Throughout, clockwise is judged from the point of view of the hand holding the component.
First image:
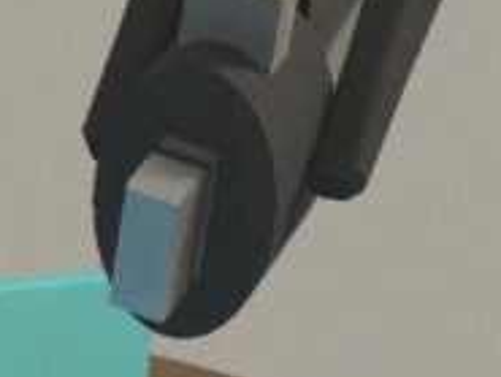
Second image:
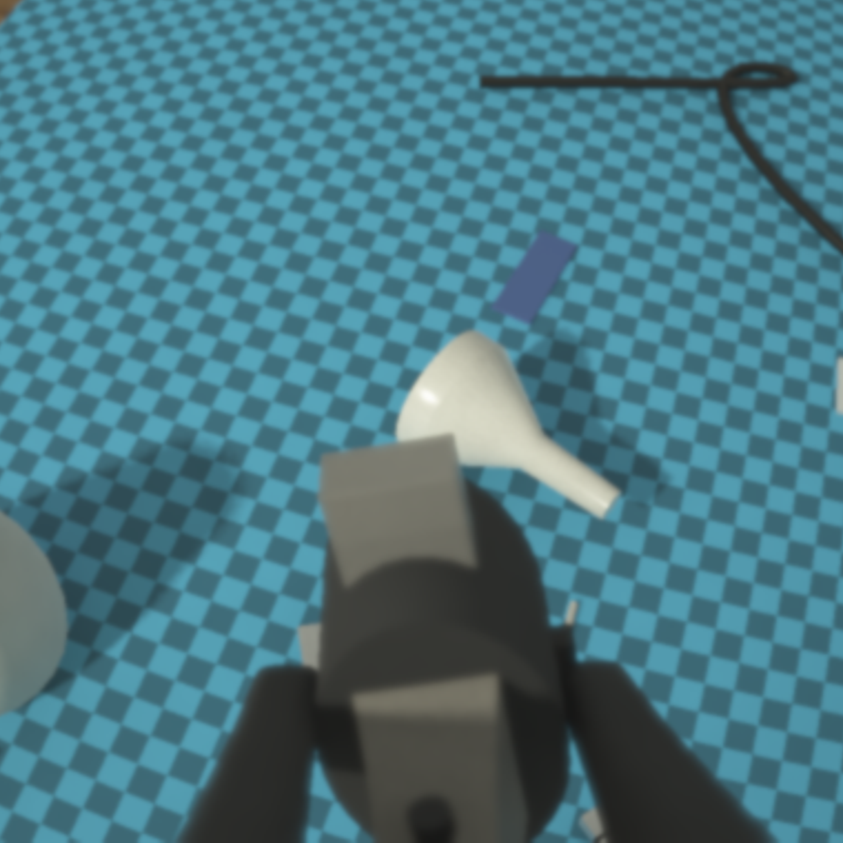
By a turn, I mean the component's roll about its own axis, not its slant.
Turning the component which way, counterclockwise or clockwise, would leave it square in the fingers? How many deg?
clockwise, 12 degrees
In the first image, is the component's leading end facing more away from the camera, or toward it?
toward
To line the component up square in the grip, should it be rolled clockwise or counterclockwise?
clockwise
